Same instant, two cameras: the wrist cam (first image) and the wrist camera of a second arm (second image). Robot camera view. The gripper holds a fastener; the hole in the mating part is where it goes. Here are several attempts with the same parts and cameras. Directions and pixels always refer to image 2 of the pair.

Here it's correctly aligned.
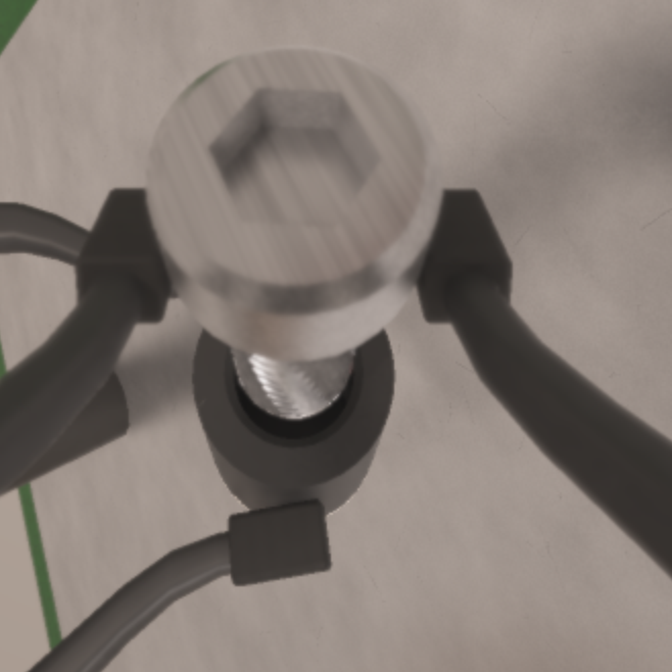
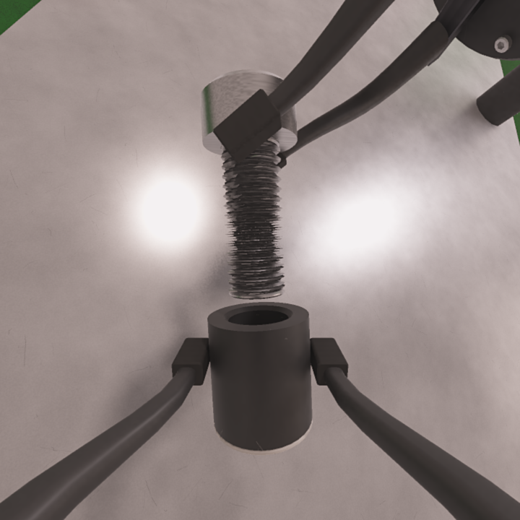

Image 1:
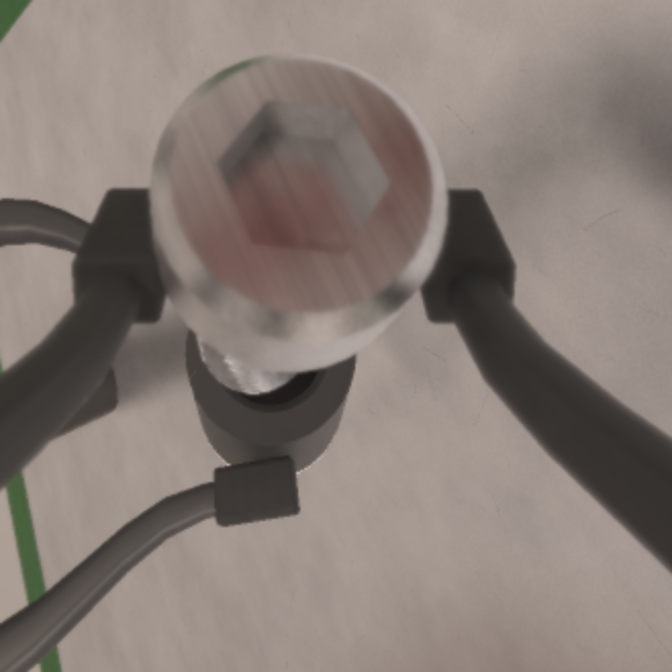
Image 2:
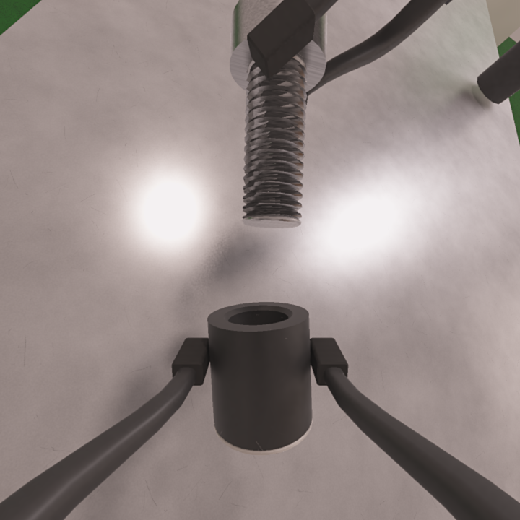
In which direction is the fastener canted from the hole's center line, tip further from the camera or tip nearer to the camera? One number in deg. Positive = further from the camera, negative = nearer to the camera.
-5
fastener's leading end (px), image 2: (271, 224)
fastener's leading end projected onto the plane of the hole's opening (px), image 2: (275, 316)
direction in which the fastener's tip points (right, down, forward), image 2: [-0.04, 1.00, 0.00]

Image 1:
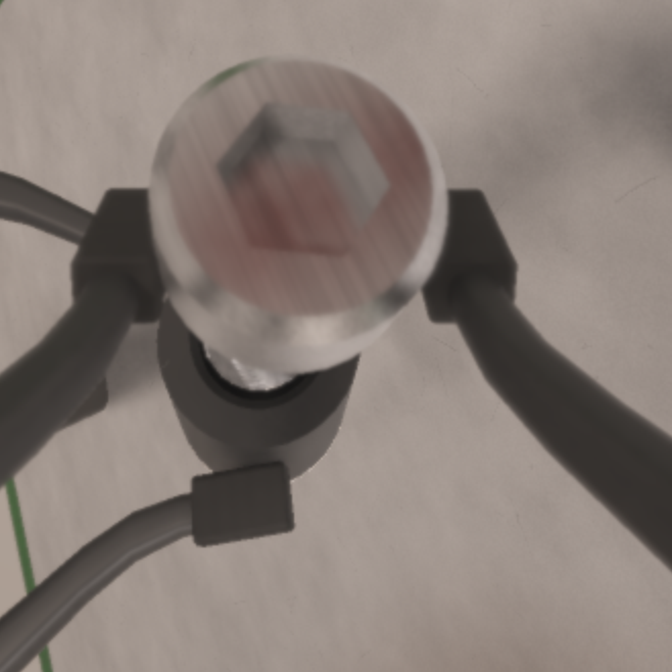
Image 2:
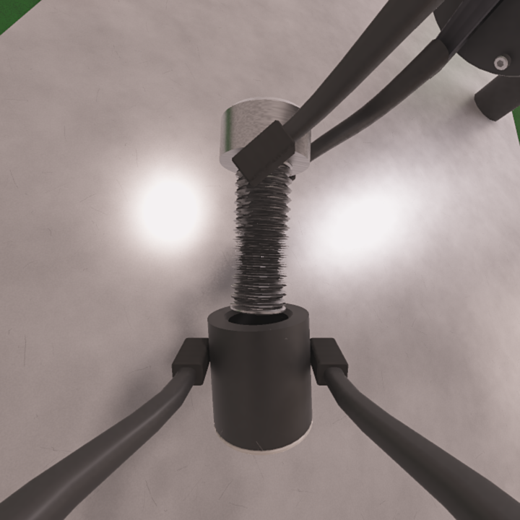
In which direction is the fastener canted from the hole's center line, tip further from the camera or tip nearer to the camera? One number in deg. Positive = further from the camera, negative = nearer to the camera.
-4
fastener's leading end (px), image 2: (257, 309)
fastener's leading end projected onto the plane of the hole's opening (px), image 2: (258, 314)
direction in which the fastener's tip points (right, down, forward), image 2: [-0.04, 1.00, 0.01]

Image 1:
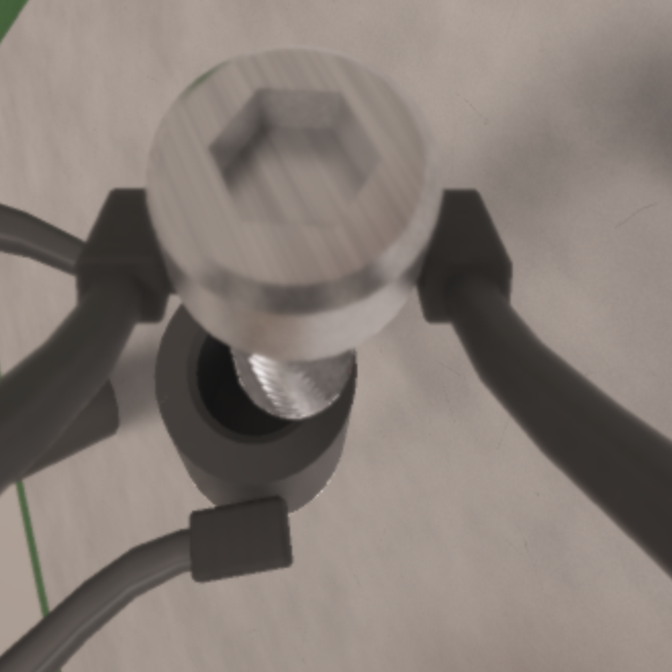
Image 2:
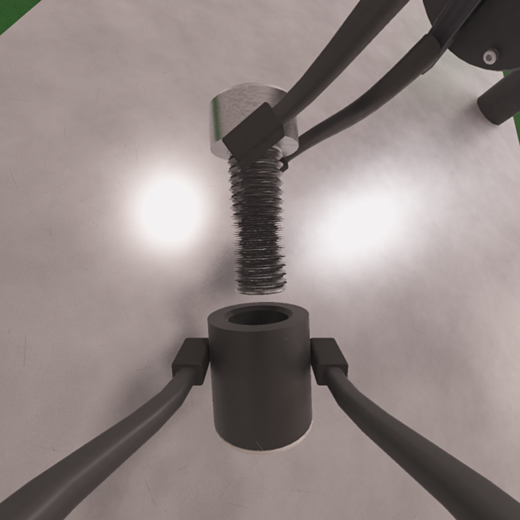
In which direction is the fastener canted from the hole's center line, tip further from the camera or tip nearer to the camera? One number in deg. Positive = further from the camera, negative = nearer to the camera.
0
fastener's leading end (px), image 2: (261, 289)
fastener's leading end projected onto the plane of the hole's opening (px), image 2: (261, 309)
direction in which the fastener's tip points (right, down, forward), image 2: [0.05, 1.00, 0.08]

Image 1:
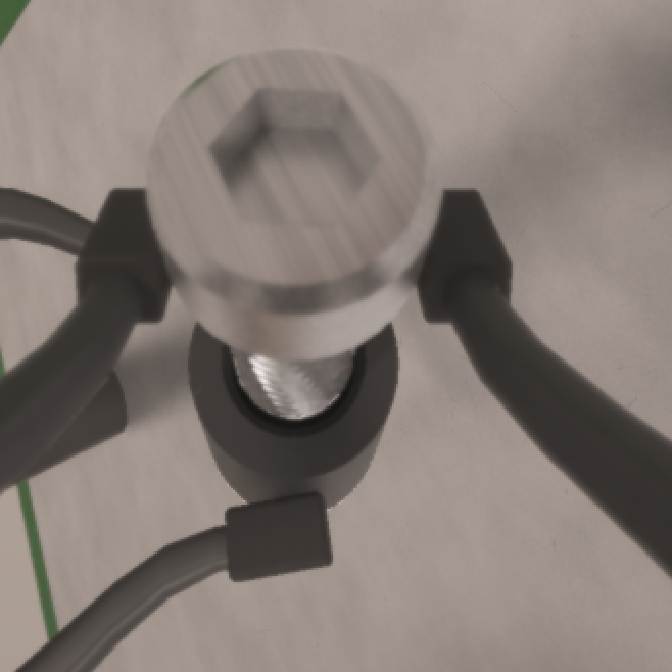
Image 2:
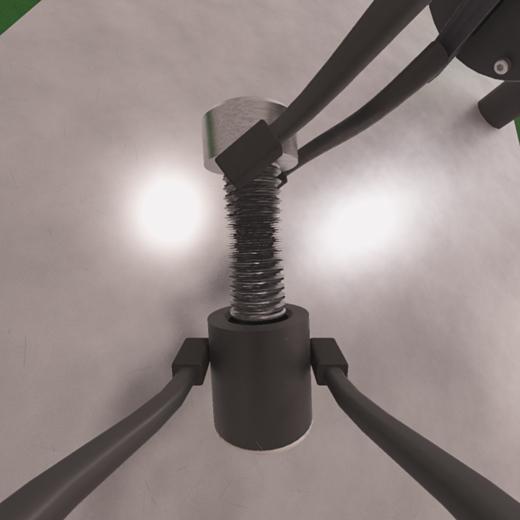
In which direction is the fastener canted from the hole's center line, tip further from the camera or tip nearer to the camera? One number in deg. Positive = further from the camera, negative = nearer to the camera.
0
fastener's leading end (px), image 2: (258, 313)
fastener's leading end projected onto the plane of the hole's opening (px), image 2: (258, 313)
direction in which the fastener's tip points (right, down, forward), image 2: [0.05, 1.00, 0.08]
